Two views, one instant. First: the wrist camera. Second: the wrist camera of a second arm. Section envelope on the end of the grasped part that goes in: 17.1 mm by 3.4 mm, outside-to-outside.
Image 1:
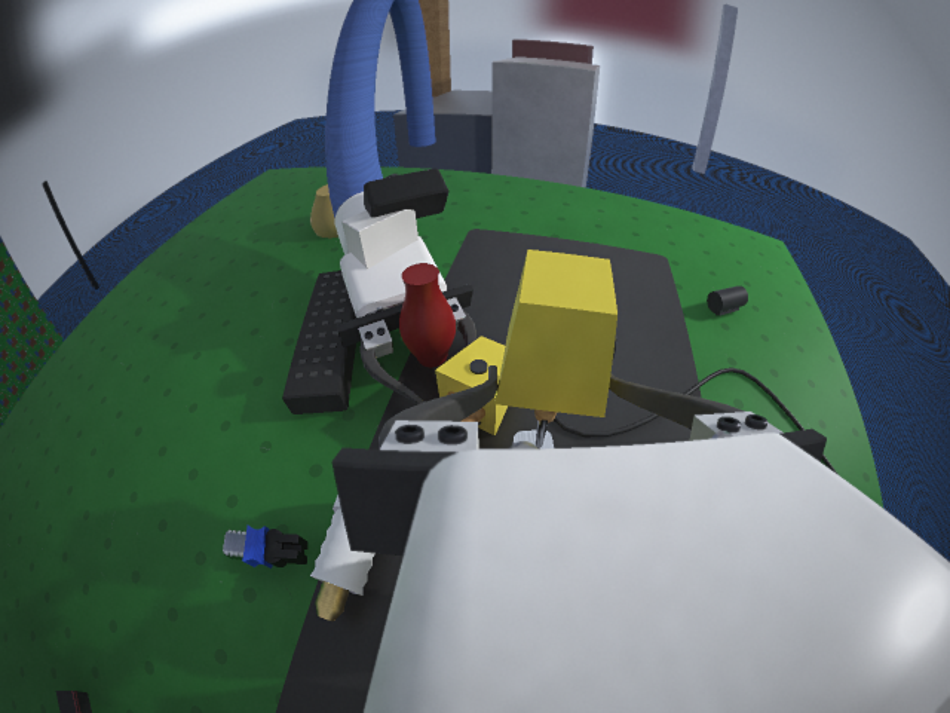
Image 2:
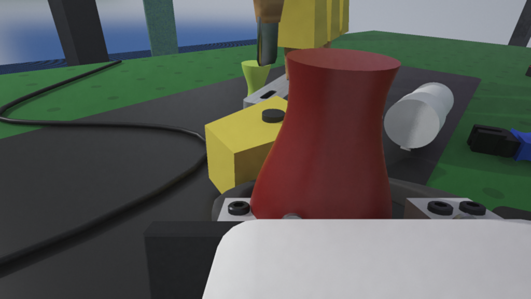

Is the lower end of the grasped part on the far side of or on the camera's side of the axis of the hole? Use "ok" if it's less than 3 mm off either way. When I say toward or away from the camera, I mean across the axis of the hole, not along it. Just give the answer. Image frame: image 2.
camera's side

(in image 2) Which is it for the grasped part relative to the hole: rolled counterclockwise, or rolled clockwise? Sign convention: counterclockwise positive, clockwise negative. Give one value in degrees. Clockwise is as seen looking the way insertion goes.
-13

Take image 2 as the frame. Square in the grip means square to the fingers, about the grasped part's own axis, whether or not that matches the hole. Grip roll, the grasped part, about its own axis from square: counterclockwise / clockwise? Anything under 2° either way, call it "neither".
clockwise

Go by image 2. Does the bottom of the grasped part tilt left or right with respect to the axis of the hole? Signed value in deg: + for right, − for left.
0

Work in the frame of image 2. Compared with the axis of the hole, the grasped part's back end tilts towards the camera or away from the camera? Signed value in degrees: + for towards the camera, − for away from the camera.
0
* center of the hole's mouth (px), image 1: (537, 462)
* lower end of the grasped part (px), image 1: (539, 434)
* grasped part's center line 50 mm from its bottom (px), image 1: (554, 361)
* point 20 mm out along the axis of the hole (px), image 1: (542, 442)
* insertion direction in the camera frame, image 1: [0.00, 0.67, 0.74]
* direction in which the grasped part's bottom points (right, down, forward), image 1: [0.00, 0.67, 0.74]
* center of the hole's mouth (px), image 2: (268, 94)
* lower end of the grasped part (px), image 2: (267, 64)
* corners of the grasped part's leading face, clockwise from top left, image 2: (257, 65), (272, 62), (275, 62), (261, 66)
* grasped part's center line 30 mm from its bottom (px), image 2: (268, 5)
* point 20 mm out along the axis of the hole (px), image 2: (269, 61)
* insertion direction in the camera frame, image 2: [-0.03, 0.87, 0.49]
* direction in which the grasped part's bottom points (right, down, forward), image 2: [-0.03, 0.87, 0.49]
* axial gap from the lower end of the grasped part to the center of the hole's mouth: 19.2 mm
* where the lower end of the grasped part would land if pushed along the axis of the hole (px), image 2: (266, 96)
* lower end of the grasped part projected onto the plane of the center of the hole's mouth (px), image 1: (535, 454)
